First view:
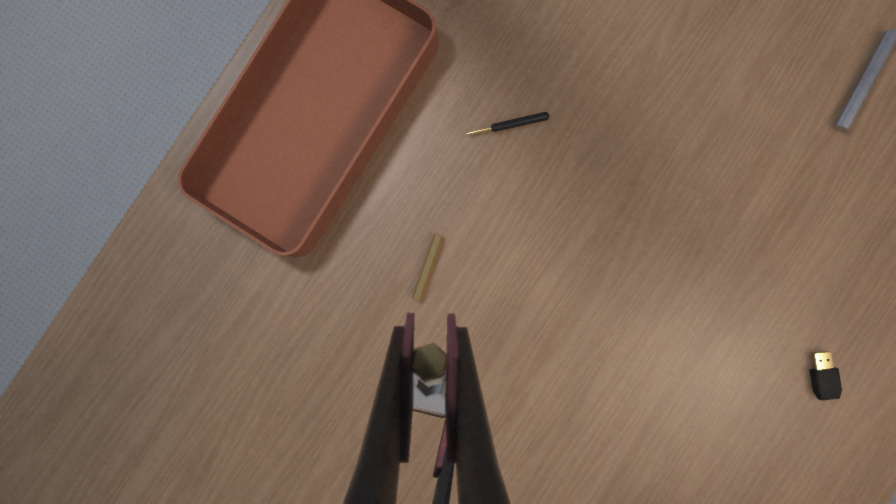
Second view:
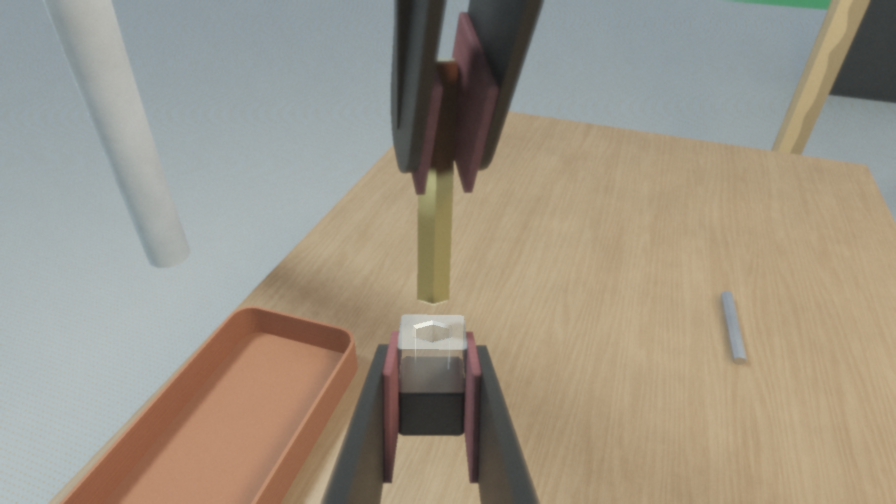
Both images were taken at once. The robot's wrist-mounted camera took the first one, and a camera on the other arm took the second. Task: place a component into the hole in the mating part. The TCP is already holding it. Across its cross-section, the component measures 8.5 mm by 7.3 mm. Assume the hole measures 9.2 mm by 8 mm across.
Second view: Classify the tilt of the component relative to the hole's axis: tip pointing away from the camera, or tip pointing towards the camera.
away
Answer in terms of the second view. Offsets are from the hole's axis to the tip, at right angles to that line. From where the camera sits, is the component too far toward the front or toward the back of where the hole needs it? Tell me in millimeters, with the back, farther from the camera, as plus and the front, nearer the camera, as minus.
+2 mm
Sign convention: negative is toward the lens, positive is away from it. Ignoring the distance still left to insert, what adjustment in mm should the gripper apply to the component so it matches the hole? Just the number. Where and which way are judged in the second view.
-2
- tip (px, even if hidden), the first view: [431, 372]
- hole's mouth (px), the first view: [429, 381]
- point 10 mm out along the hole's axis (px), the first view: [429, 377]
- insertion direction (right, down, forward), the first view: [-0.04, 0.34, 0.94]
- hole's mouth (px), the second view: [432, 330]
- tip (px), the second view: [433, 297]
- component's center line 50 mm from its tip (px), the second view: [437, 72]
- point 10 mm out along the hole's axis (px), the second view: [432, 291]
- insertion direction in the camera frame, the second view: [-0.02, 0.94, 0.34]
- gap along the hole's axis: 8 mm
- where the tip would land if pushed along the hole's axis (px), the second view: [432, 327]
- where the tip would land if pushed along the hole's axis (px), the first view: [430, 376]
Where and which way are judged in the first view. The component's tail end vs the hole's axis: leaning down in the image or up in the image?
down
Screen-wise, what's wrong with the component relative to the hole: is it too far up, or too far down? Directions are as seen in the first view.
It's too far up on the screen.
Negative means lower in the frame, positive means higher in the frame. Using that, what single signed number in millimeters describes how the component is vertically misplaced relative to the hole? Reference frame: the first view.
+2 mm
